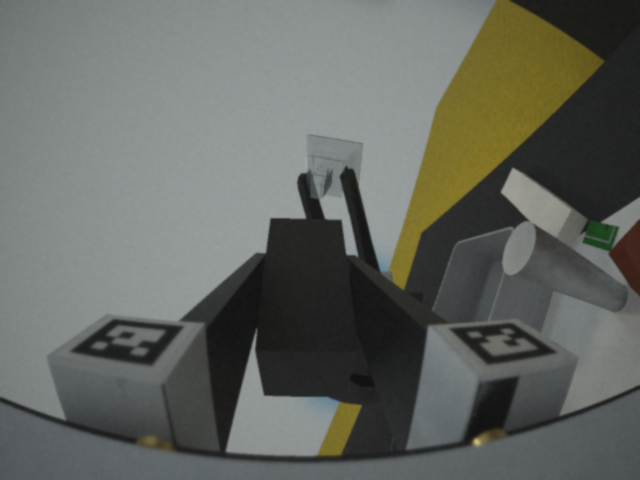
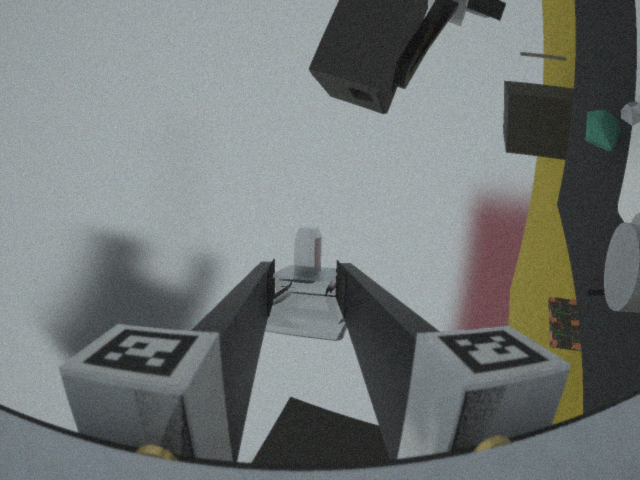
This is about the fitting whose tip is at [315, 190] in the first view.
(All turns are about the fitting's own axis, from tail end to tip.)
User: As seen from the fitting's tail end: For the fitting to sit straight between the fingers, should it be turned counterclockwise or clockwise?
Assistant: clockwise
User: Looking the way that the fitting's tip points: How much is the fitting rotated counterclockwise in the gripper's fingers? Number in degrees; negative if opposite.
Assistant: 17
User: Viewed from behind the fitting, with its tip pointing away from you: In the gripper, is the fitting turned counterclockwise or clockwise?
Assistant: counterclockwise
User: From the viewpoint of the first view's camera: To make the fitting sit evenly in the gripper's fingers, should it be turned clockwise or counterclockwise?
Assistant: counterclockwise
